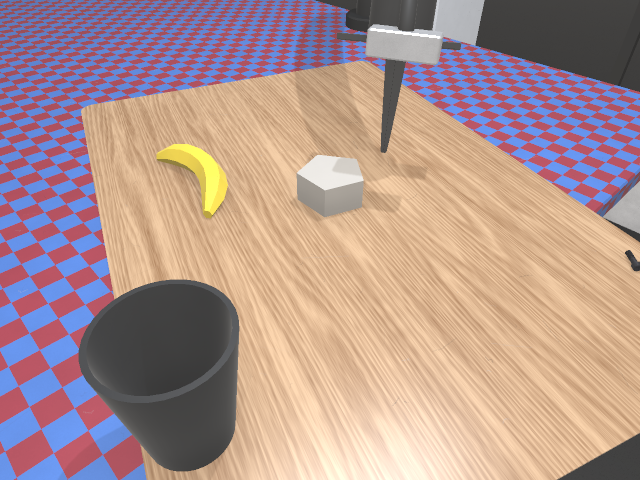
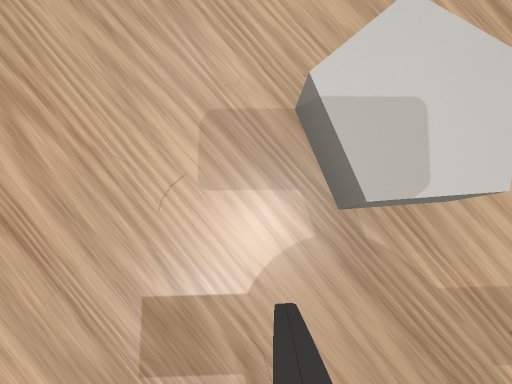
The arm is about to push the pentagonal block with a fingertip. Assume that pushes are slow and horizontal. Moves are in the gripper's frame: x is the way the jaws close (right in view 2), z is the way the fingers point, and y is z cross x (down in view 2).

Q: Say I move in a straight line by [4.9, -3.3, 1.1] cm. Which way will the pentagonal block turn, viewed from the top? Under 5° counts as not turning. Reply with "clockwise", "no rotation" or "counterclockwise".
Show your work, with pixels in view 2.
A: The push goes from [284, 309] to [447, 179].
In view 2, it goes mostly right.
The center of mass is at [402, 117]. Projected to the push's height, it's at [417, 106].
The push's line passes below the center of mass.
Pushing right, below the center of mass, turns it counterclockwise.
Answer: counterclockwise

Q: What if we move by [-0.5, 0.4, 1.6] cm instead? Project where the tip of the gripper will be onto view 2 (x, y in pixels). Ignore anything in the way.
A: [264, 295]

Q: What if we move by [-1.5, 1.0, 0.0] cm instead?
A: [232, 344]
